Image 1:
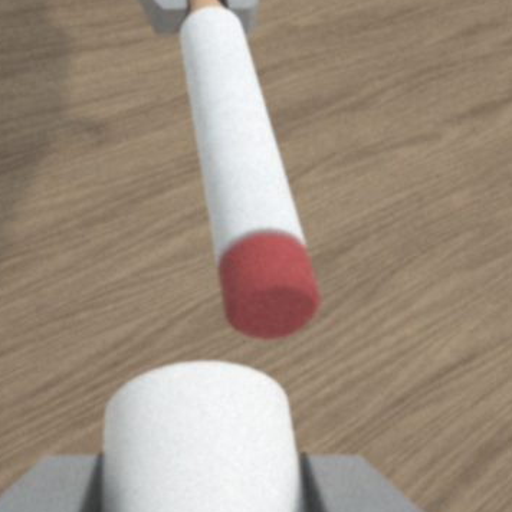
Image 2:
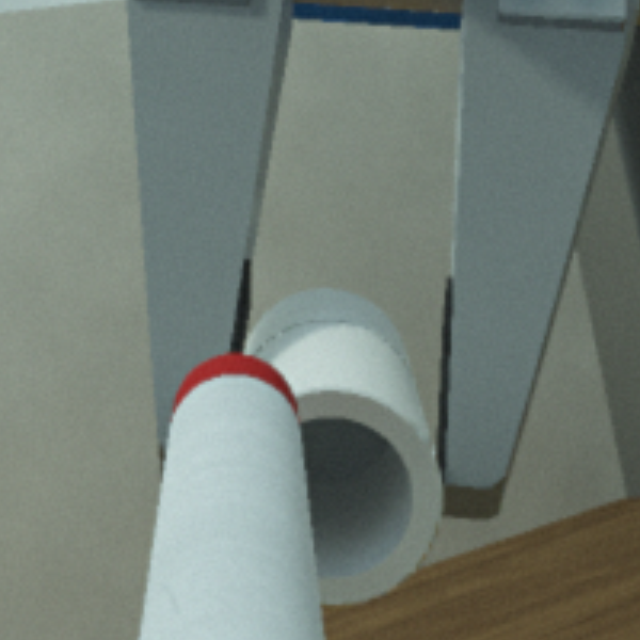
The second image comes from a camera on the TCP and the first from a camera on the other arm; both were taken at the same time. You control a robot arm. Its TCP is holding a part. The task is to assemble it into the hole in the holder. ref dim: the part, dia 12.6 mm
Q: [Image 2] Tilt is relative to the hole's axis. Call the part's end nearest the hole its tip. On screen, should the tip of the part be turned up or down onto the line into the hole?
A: down
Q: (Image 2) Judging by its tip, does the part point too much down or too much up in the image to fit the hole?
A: up
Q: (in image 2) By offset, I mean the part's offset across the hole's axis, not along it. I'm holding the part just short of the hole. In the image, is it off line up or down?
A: up
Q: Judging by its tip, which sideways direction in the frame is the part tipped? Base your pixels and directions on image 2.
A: Left
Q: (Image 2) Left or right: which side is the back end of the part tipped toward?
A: Right
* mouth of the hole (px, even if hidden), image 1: (196, 411)
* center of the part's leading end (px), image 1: (274, 313)
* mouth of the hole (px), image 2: (331, 497)
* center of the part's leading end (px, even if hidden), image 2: (235, 412)
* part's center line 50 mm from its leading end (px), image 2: (232, 610)
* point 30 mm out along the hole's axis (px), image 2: (335, 596)
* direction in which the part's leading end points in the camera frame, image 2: [0.02, -0.08, 1.00]
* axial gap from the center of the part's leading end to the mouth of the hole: 7.3 mm
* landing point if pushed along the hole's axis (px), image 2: (238, 395)
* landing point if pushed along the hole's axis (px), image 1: (282, 363)
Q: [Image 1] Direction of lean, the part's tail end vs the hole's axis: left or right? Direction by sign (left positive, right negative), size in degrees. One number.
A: 3
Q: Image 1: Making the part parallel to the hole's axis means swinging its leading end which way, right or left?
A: left
